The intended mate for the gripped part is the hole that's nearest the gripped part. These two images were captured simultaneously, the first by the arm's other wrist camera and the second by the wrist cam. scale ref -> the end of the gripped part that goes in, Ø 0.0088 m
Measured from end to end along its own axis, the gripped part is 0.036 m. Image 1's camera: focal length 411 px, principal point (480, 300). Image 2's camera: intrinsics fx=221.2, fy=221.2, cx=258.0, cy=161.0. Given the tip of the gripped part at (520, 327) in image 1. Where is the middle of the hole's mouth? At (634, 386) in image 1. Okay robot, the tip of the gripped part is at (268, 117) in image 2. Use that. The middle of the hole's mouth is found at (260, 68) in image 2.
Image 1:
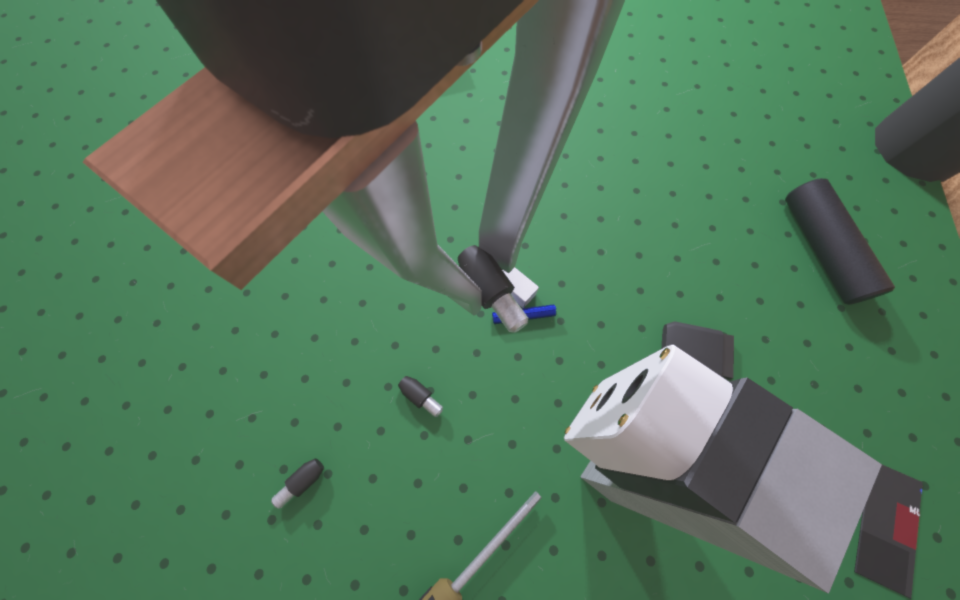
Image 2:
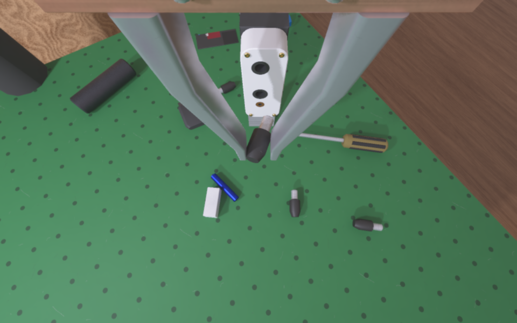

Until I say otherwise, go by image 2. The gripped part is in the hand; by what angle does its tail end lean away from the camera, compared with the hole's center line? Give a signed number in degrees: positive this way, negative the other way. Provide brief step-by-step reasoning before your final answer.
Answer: If it were straight, the gripped part would be seen about 60° from end-on
It's seen about 59° from end-on
Its tail end leans 60 - 59 = 1° nearer to the camera, so its tip points further from the camera
Answer: -1
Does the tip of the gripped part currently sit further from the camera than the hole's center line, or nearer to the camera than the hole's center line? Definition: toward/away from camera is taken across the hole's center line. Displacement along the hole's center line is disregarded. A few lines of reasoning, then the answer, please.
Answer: Image 2: tip at (268, 117), hole at (260, 68)
Image 1: tip at (520, 327), hole at (634, 386)
Let g be the gap along the axis, d the offset away from image 2's camera, and s the offset to the right in image 2
s ≈ 6.1 mm
In image 2 it looks 34.5 mm out along the axis: 0.74 g + 0.67 d - 0.01 s = 34.5
In image 1 it looks 43.0 mm out along the axis: 0.98 g + 0.18 d - 0.07 s = 43.0
Solving: g = 43.7 mm, d = 3.3 mm
Answer: Further
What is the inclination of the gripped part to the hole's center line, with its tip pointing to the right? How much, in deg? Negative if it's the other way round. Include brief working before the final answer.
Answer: Tip at (268, 117)
30 mm back along its center line: (255, 152)
If it were straight, that would be at (269, 154)
The difference has a component of 13.7 px to the left
At about 1.41 px/mm, that's 13.7 / 1.41 = 9.7 mm
Its tail end leans asin(9.7 / 30) = 19° that way, so its tip points to the right
Answer: +19
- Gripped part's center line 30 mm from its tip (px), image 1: (476, 265)
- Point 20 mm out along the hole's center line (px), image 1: (585, 351)
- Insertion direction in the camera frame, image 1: [0.79, 0.57, -0.21]
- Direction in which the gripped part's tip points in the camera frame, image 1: [0.55, 0.79, -0.26]
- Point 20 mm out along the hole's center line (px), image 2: (260, 88)
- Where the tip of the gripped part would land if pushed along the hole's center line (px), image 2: (267, 71)
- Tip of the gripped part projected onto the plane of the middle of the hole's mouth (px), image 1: (622, 401)
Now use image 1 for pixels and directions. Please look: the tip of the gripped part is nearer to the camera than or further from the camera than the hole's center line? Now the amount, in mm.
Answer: Further, 1.2 mm
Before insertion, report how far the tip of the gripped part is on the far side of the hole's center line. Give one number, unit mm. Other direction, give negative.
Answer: +1.2
